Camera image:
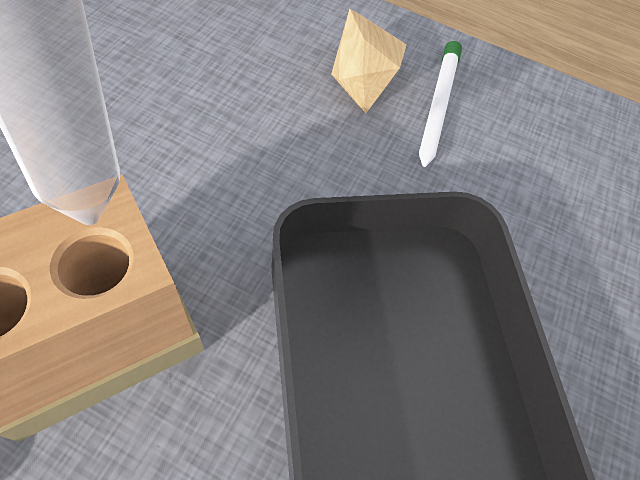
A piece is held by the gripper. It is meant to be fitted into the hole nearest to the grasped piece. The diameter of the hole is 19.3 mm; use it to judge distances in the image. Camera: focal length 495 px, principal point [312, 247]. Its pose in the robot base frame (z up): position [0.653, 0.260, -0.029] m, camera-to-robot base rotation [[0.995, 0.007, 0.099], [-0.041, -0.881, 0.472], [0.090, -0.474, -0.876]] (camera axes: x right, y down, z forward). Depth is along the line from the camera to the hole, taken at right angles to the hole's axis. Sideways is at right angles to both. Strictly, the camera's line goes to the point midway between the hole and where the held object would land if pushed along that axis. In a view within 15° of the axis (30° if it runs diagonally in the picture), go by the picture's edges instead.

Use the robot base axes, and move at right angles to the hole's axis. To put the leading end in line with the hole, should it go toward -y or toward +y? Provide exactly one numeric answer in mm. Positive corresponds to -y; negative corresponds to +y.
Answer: 3.2
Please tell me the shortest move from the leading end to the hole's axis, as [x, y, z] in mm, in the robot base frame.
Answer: [-4.4, -3.2, 0.0]
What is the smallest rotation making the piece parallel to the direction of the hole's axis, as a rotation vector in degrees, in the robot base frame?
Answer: [2, -6, 0]
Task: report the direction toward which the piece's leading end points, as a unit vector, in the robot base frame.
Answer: [-0.10, -0.03, -0.99]
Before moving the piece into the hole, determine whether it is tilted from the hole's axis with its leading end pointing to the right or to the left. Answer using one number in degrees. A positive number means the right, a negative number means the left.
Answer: -6
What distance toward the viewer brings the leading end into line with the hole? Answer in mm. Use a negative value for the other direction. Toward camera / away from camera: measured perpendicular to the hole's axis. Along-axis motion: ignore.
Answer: 0.1
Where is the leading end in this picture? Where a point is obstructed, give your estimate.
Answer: [90, 217]
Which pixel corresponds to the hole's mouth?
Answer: [92, 261]
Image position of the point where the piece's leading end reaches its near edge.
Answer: [94, 224]
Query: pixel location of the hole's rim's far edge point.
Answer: [77, 237]
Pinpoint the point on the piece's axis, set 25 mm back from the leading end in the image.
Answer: [67, 151]
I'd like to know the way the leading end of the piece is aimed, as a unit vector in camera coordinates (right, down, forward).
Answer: [-0.19, 0.50, 0.85]
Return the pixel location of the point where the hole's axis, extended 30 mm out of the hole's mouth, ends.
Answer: [52, 202]
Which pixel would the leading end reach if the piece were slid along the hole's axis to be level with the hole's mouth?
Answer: [110, 251]
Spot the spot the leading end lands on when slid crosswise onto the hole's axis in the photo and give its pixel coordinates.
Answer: [69, 228]
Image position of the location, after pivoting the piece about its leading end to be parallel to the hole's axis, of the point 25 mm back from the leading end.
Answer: [53, 153]
